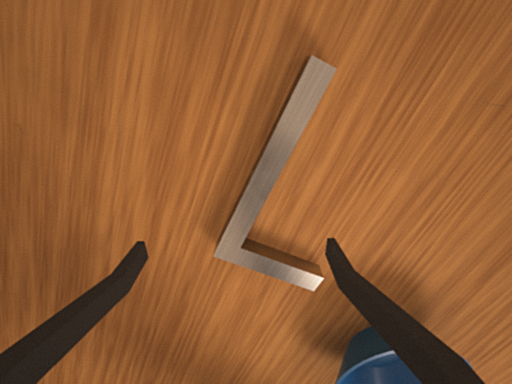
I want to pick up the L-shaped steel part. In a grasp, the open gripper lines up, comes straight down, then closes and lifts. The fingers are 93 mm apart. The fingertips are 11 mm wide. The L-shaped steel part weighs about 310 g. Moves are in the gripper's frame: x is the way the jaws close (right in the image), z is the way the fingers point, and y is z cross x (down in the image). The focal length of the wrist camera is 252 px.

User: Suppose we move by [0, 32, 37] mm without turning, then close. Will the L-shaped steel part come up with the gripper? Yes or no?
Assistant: Yes

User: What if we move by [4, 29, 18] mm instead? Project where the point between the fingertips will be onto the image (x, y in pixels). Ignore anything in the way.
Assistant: [246, 267]

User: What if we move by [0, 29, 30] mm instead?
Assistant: [241, 255]

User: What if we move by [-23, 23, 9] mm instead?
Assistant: [200, 269]

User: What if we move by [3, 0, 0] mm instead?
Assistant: [241, 248]

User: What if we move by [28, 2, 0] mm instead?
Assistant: [290, 250]

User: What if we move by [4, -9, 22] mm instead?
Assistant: [244, 212]
